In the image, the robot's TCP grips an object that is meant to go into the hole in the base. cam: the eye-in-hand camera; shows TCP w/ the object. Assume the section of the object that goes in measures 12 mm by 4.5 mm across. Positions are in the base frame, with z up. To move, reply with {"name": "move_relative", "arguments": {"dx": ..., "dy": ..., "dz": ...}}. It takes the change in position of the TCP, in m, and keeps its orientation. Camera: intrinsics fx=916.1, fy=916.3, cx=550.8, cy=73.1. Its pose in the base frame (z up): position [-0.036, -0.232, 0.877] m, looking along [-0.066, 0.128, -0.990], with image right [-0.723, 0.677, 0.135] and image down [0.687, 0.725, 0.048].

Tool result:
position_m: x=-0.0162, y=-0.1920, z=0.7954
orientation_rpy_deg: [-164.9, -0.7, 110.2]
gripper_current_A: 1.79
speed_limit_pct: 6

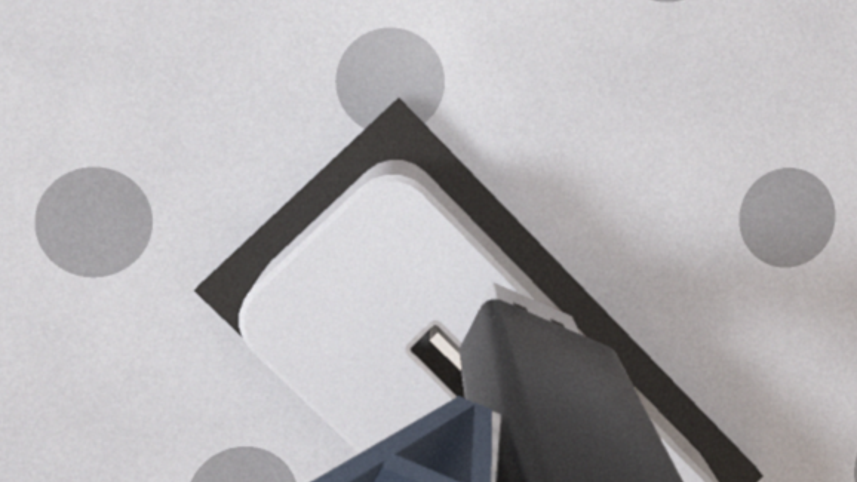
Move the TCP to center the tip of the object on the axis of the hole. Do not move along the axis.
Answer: {"name": "move_relative", "arguments": {"dx": 0.0120, "dy": -0.0007, "dz": 0.0000}}
